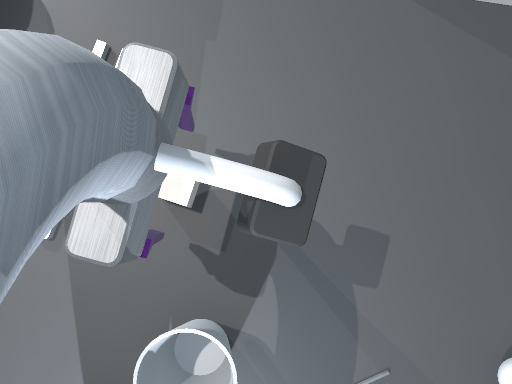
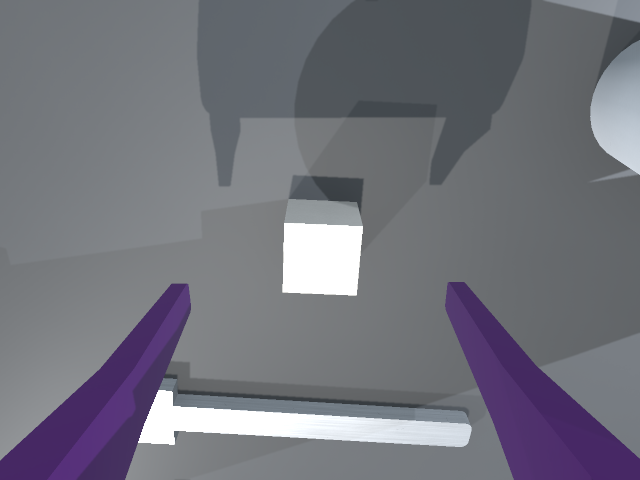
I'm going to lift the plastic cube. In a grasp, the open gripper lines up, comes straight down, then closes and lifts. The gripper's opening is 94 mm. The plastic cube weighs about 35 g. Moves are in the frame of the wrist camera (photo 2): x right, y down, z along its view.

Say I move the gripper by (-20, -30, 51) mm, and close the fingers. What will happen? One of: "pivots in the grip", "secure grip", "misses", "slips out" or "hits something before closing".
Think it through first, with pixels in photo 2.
Open fingertips: (177, 218) and (375, 217)
Their height above the table: 14 mm
Way in: clear.
The fingers overlap it by 20 mm from their tips.
Width at the pads: 35 mm
Once gripped, the pads press on it about 5° from head-on.
Weight: about 35 g
Center of mass: (321, 245), 14 mm horizontally from the middle of where it's gripped
The pads can hold that.
Answer: secure grip

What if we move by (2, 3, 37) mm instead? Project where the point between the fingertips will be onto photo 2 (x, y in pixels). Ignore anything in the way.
(323, 292)

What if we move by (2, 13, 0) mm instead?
(323, 330)

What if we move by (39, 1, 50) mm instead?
(400, 286)

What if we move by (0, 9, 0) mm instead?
(318, 318)
